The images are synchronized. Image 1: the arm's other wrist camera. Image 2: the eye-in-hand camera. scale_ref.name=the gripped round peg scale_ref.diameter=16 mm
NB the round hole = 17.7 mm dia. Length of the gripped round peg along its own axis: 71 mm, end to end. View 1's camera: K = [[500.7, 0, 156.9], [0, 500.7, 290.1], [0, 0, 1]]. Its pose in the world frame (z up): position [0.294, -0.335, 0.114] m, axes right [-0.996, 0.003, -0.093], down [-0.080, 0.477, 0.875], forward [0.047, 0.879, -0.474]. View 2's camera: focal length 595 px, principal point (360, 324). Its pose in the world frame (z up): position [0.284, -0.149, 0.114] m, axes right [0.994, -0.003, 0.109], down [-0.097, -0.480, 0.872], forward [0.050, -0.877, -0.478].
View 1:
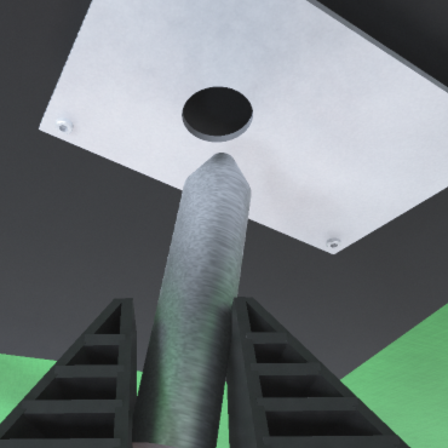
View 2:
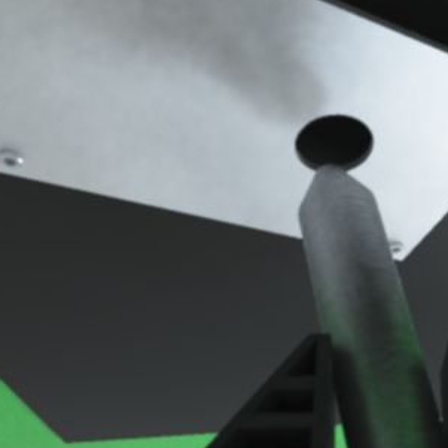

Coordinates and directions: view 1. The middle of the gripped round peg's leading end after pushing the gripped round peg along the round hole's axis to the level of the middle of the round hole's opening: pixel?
(224, 127)

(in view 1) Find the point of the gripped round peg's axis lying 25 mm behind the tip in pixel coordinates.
(207, 245)

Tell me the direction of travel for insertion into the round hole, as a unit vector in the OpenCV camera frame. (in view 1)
[0.09, -0.88, 0.47]

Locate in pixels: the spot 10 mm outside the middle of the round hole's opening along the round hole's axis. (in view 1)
(215, 145)

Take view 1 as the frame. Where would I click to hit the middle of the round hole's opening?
(217, 116)

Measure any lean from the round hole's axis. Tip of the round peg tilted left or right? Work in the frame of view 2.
Left

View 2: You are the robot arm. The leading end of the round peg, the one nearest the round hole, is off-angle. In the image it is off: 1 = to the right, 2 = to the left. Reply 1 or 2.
2

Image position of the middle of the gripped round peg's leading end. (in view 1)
(222, 161)

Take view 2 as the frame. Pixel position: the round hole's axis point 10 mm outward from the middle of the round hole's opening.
(338, 179)

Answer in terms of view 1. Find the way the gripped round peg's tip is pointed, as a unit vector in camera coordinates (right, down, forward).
[0.19, -0.86, 0.47]

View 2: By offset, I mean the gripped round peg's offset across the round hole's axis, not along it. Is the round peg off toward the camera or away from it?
toward

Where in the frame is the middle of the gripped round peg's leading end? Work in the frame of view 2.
(328, 174)

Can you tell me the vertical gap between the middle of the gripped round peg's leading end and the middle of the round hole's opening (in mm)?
11.5

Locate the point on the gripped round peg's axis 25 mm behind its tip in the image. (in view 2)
(353, 273)

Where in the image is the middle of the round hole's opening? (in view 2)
(334, 145)

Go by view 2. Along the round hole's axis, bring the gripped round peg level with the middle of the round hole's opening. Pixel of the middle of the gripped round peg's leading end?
(324, 134)
